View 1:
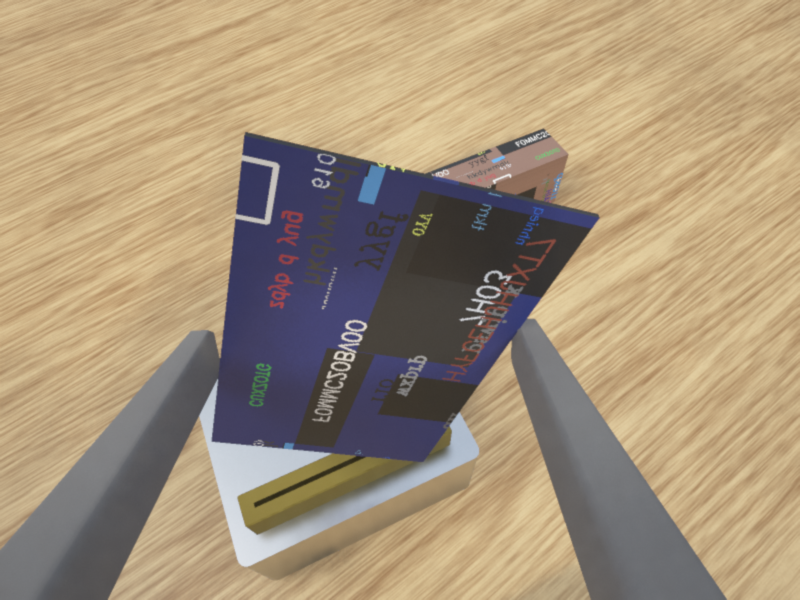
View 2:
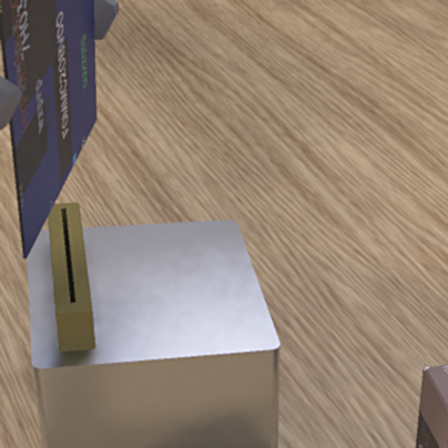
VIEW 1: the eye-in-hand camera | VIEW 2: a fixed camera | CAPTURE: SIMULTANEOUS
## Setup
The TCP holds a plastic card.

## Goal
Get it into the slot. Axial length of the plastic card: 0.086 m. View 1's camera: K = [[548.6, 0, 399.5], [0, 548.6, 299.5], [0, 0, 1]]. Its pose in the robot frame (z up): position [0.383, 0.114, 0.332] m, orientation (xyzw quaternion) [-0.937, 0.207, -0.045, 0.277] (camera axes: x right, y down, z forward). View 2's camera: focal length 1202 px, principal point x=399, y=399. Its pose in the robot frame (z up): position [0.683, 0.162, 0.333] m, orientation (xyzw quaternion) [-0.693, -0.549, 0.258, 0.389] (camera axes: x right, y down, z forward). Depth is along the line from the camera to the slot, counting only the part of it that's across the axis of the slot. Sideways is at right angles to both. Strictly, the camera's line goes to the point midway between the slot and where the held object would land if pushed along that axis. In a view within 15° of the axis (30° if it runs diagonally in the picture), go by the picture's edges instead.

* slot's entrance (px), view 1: x=347, y=463
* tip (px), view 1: x=322, y=451
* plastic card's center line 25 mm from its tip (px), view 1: x=343, y=399
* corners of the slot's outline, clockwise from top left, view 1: x=256, y=501, x=430, y=422, x=432, y=426, x=258, y=506
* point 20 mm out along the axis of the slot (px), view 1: x=338, y=440
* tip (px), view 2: x=61, y=186
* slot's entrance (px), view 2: x=68, y=252
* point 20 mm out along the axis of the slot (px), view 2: x=61, y=183
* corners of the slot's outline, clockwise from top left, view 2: x=61, y=209, x=66, y=209, x=76, y=300, x=70, y=301
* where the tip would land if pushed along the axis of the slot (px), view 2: x=67, y=244
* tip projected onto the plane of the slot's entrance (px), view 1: x=331, y=470

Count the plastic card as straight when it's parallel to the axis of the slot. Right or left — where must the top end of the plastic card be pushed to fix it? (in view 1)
It must be pushed to the left.

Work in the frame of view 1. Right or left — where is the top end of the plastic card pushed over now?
It is pushed over to the right.

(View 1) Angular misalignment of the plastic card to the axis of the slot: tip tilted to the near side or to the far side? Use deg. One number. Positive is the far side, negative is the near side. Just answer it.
-1

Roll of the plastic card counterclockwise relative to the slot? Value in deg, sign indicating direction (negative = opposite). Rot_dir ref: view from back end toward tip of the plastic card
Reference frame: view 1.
-23

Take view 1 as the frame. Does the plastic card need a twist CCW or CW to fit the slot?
It needs a 23° twist CCW.
